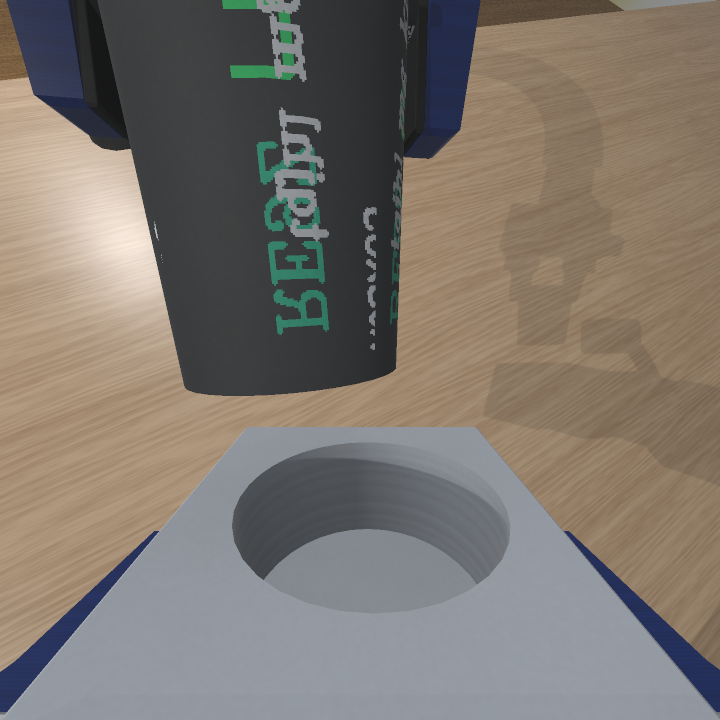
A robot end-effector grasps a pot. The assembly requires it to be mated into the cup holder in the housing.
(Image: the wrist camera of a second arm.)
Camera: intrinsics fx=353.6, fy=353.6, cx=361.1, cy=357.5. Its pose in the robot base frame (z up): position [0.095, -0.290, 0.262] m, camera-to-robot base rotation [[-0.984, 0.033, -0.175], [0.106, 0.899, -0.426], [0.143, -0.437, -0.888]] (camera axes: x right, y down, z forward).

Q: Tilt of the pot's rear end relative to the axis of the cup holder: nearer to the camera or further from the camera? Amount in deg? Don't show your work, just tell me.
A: 4° further
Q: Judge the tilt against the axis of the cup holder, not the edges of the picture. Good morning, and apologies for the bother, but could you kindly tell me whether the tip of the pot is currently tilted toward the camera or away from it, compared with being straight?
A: Toward
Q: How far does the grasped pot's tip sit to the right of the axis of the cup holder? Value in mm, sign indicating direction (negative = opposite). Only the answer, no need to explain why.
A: -13.0
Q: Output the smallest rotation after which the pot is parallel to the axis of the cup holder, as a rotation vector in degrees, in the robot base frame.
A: [-4, -2, -2]
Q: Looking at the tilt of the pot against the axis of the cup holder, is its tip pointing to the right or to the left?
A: Right
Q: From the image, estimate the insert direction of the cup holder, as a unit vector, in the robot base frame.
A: [0.00, 0.80, -0.60]
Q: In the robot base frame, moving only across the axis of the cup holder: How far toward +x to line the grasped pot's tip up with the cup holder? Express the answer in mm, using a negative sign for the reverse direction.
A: -12.2
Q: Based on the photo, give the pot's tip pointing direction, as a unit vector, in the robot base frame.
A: [-0.05, 0.84, -0.54]
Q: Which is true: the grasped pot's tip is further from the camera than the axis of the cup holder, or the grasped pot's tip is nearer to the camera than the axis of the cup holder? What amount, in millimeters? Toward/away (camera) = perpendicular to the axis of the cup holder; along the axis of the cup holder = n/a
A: 8.4 mm further
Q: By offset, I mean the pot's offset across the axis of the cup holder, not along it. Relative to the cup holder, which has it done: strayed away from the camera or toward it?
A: away
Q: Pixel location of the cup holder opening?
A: (369, 497)
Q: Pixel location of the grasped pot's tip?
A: (295, 371)
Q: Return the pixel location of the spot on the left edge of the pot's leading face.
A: (192, 379)
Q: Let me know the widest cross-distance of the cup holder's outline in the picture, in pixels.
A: 278
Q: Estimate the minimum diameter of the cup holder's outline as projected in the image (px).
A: 169
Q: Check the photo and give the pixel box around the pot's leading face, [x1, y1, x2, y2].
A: [185, 357, 395, 395]
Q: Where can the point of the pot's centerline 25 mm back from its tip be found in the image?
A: (283, 232)
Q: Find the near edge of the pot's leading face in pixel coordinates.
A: (282, 394)
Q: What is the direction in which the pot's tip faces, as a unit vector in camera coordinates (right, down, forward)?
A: [0.06, 0.99, 0.13]
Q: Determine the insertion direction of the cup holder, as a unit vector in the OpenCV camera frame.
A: [0.00, 0.98, 0.19]
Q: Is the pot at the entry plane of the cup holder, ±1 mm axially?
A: No
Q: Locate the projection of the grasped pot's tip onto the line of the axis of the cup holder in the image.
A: (370, 381)
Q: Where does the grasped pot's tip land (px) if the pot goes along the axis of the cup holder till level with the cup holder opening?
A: (299, 475)
